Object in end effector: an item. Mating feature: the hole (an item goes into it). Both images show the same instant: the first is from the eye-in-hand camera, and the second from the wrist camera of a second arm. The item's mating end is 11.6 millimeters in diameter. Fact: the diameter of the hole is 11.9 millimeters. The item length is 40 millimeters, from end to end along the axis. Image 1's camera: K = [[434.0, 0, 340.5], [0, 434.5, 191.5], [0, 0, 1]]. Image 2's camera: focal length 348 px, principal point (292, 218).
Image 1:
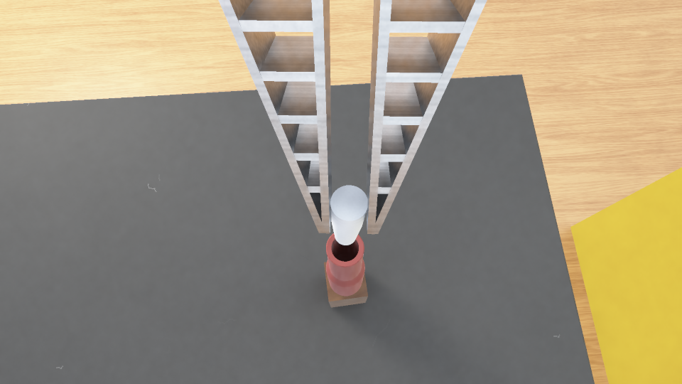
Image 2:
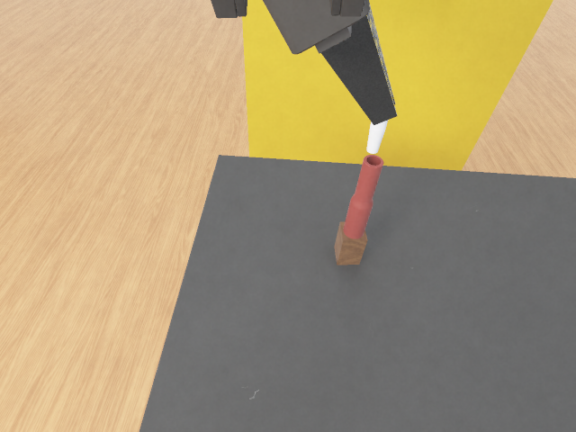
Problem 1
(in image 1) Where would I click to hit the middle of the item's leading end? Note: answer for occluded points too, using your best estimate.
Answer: (345, 234)

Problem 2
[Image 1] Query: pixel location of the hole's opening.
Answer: (345, 247)

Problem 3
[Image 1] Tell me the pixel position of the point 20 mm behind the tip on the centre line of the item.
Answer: (347, 220)

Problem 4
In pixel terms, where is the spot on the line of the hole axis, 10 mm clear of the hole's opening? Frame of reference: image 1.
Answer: (345, 242)

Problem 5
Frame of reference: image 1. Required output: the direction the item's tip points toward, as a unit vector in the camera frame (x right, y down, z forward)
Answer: [-0.02, 0.35, 0.94]

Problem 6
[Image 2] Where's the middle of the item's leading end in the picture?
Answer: (372, 150)

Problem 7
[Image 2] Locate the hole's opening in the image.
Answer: (373, 160)

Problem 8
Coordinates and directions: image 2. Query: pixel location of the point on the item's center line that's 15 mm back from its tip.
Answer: (376, 134)

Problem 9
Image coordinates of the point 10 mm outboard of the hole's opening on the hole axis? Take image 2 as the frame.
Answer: (376, 150)

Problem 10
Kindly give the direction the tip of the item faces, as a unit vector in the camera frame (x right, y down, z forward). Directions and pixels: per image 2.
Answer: [-0.04, 0.69, 0.72]

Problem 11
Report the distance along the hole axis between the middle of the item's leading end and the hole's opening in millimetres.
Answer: 9.9 mm

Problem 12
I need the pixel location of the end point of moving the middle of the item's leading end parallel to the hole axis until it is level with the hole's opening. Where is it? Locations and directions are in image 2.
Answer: (369, 160)

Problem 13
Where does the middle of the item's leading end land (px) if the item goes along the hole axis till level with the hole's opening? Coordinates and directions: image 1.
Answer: (345, 240)
